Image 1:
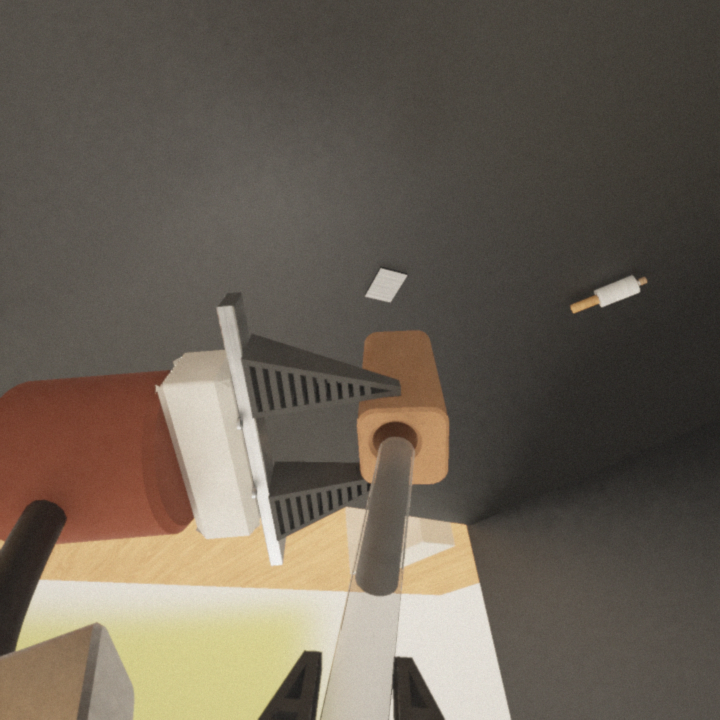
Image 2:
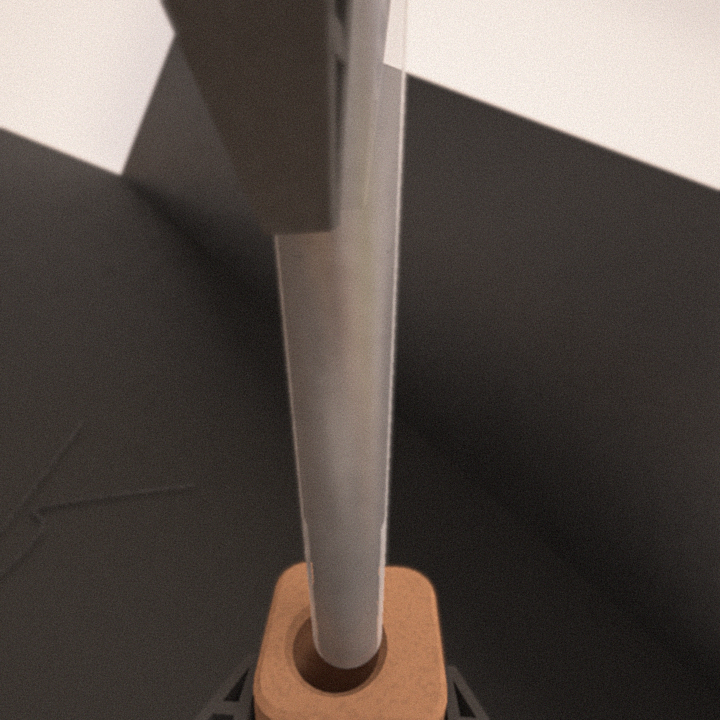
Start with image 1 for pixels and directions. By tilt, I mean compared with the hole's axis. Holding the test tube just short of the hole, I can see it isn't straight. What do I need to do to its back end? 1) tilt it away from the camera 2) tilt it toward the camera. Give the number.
1
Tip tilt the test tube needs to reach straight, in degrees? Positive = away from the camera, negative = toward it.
-2.2°
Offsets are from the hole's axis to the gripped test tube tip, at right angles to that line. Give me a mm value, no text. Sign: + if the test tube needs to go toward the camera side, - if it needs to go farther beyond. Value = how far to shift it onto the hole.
2.3
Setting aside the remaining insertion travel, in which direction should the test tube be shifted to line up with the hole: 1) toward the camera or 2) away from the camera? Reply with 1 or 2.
1
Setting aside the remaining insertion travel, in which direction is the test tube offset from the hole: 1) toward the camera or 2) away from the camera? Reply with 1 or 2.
2
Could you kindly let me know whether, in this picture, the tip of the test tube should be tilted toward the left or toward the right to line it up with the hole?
The tip should be tilted toward the left.
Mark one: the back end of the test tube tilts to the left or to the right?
left
